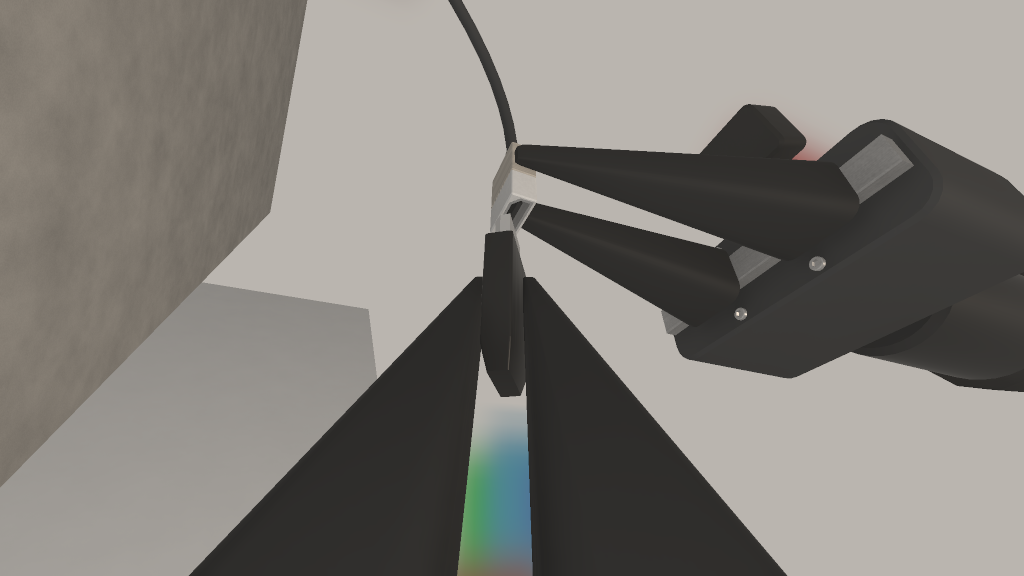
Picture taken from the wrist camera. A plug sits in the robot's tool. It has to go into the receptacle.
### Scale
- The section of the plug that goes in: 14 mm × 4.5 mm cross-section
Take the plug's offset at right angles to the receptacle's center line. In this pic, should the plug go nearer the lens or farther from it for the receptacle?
Farther

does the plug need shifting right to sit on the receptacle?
yes

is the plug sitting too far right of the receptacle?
no

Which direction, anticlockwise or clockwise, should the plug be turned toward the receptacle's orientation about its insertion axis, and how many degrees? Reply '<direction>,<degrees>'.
clockwise,34
